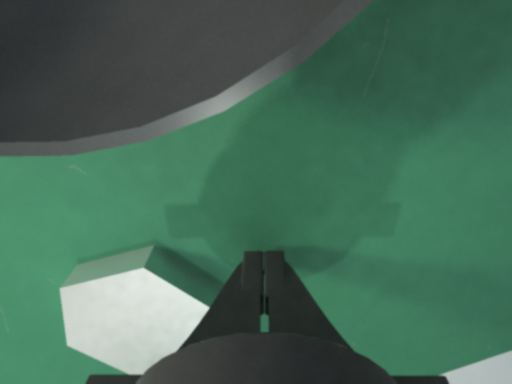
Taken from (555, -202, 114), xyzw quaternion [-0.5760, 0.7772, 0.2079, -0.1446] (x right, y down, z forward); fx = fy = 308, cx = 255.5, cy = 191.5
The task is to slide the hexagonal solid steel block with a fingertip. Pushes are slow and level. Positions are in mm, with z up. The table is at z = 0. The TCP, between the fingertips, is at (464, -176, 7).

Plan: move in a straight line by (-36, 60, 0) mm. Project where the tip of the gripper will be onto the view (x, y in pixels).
(174, 332)

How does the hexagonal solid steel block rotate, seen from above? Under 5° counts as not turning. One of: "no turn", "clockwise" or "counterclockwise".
clockwise
